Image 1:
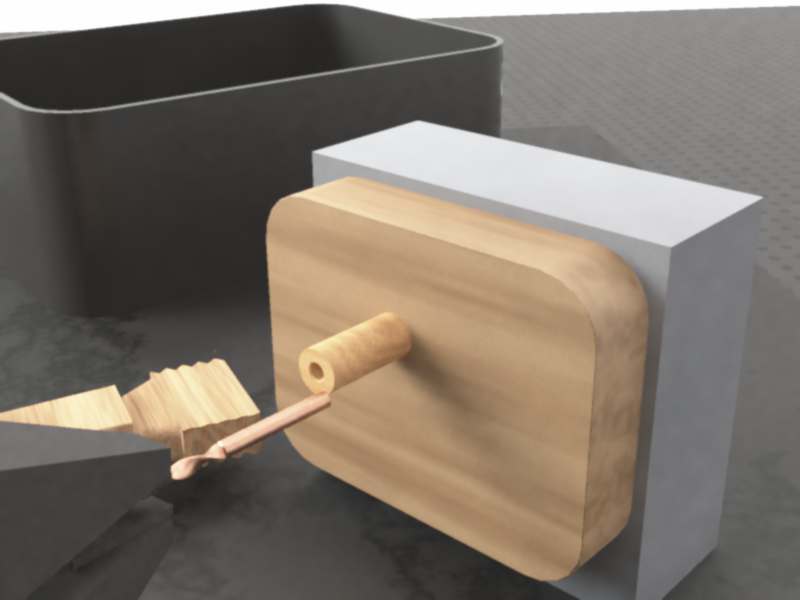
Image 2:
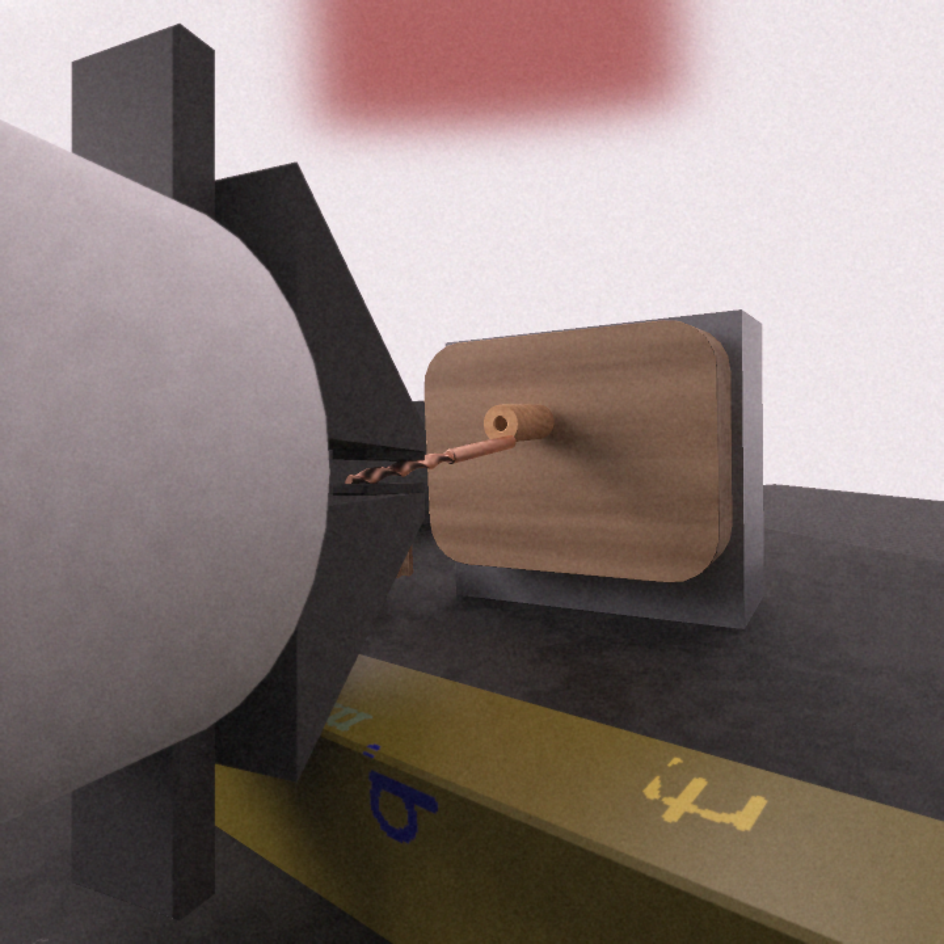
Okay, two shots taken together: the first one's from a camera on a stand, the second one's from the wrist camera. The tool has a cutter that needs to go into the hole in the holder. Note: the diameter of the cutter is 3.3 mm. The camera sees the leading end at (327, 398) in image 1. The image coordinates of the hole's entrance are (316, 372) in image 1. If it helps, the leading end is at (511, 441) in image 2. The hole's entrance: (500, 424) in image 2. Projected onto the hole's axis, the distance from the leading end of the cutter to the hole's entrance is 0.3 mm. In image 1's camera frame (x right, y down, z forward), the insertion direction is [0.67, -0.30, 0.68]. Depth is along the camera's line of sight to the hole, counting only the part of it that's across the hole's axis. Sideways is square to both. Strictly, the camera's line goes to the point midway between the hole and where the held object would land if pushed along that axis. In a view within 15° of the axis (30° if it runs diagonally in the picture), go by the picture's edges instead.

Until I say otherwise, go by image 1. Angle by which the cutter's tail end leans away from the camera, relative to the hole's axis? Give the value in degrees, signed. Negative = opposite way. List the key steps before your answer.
Leading end at (327, 398)
30 mm back along its center line: (187, 467)
If it were straight, that would be at (199, 463)
The difference has a component of 14.7 px further from the camera
At about 2.96 px/mm, that's 14.7 / 2.96 = 5.0 mm
Its tail end leans asin(5.0 / 30) = 10° that way, so its leading end points nearer to the camera
So: 10
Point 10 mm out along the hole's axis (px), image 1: (276, 391)
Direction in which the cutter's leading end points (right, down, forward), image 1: [0.76, -0.35, 0.54]
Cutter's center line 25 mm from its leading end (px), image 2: (443, 458)
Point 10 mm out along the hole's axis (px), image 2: (479, 425)
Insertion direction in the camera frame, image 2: [0.51, -0.09, 0.85]
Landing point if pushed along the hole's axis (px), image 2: (511, 441)
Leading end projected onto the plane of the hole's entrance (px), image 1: (328, 397)
